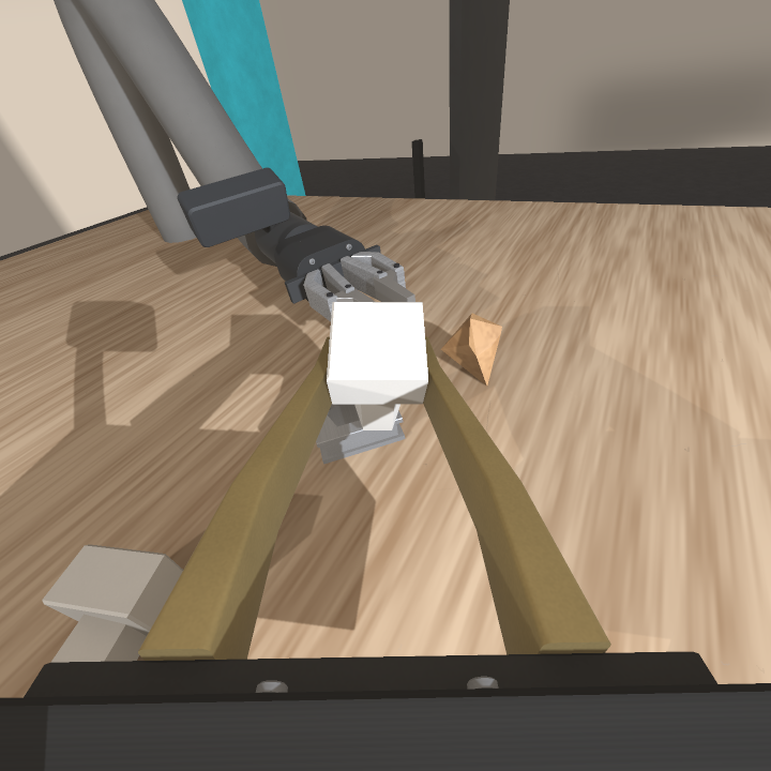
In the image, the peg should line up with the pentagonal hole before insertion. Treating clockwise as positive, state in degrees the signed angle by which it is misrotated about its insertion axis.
+17°
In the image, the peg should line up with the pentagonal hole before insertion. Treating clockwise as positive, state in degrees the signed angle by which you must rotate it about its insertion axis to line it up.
-17°
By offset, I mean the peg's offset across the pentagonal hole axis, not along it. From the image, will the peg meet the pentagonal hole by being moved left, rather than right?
Yes
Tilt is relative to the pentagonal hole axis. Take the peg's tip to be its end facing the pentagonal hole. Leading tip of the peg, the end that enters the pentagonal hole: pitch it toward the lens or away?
Toward the lens
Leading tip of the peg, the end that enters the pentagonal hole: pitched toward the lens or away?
Away
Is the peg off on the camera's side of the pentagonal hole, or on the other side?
the camera's side
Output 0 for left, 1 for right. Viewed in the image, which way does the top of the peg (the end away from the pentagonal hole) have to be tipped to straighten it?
0
